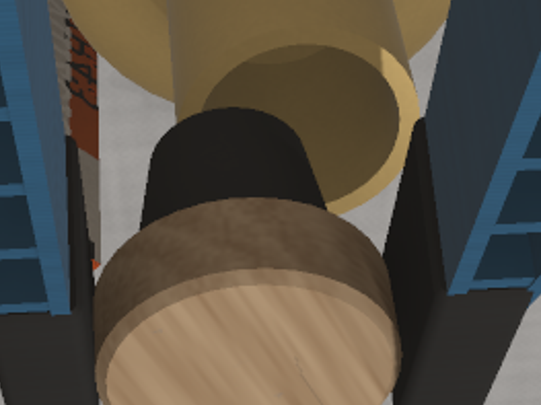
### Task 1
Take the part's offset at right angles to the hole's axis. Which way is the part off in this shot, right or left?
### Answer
It's off to the left.
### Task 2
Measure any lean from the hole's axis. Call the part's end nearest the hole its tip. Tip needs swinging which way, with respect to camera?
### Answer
Away from the camera.
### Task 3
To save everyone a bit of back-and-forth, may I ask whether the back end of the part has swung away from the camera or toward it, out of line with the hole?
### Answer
Away
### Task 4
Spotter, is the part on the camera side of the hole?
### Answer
No
